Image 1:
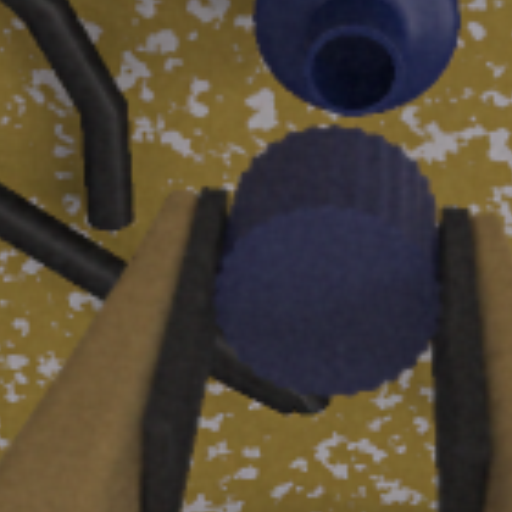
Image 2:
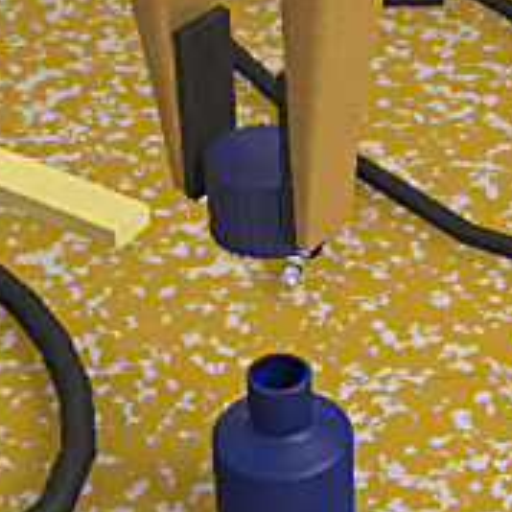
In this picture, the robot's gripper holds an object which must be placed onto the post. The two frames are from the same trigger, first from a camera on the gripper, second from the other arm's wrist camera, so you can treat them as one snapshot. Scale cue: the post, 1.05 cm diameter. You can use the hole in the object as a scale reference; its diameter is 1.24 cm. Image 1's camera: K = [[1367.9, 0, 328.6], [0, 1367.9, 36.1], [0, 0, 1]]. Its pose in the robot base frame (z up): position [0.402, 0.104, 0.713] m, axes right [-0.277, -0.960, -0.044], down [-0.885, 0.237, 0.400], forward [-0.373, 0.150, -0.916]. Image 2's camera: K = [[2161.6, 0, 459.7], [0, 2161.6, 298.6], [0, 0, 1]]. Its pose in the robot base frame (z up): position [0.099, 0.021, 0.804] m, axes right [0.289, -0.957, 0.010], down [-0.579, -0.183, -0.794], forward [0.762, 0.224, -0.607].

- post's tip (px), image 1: [352, 72]
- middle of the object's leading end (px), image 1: [334, 216]
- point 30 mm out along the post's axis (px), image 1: [342, 226]
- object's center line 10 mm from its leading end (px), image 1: [328, 283]
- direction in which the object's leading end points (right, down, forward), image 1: [0.04, -0.40, 0.92]
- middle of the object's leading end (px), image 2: [266, 226]
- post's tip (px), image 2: [278, 372]
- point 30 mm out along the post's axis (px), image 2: [270, 217]
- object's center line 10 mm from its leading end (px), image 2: [263, 171]
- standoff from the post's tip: 28 mm
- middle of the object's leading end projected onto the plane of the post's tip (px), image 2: [274, 371]
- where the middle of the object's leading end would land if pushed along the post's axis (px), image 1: [345, 73]

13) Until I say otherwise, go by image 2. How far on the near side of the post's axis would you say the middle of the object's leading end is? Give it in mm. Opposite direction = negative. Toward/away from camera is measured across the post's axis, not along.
0

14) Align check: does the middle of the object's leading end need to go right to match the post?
yes

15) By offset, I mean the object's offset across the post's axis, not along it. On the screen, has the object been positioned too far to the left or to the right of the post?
It has been positioned too far to the left.

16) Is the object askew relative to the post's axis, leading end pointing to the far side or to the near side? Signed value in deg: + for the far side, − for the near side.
0

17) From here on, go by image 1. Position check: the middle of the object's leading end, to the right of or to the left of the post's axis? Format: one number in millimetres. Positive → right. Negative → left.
-1
